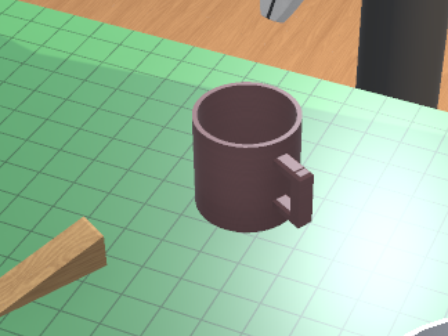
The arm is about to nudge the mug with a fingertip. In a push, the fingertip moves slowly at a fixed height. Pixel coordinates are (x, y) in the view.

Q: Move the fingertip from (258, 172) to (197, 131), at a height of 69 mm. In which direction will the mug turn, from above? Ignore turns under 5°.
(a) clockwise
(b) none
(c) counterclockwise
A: a
